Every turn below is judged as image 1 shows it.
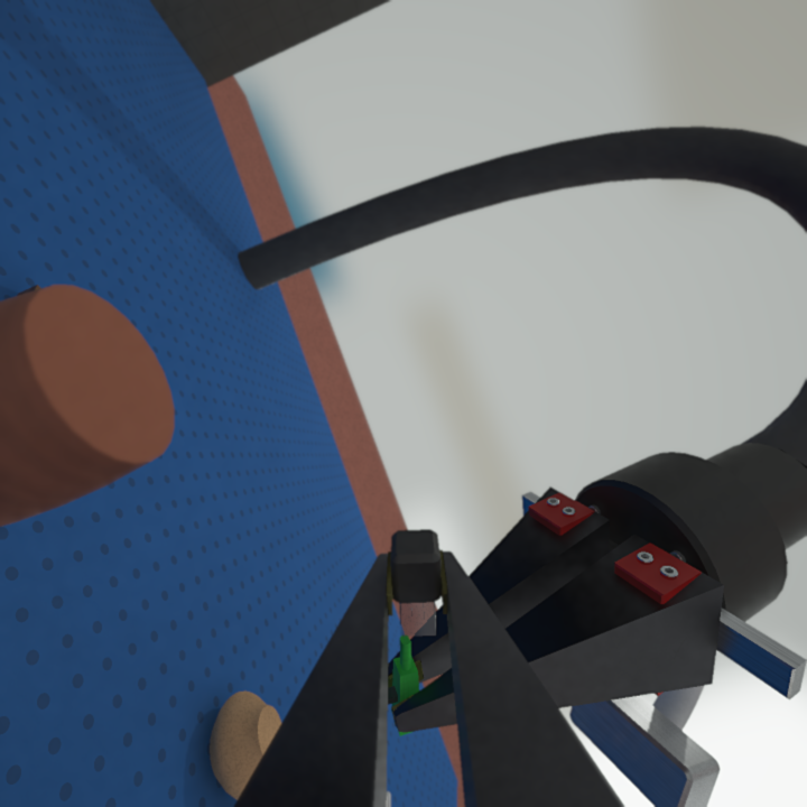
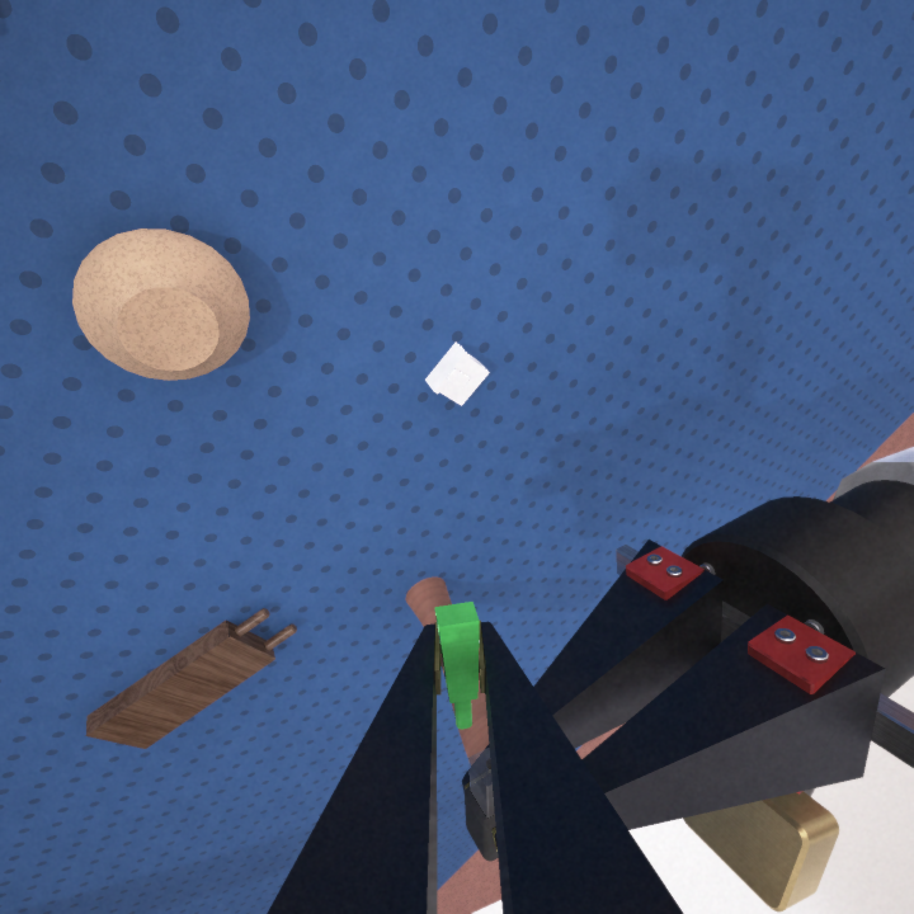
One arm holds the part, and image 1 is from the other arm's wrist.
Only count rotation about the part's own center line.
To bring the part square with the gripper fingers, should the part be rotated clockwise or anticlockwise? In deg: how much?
Anticlockwise, 8°
